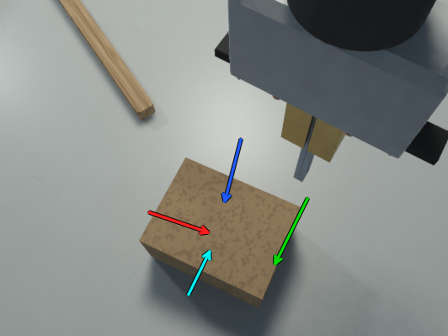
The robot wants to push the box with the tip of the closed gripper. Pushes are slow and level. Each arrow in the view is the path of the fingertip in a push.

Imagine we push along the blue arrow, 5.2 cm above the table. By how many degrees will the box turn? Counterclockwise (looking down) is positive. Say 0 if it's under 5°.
0
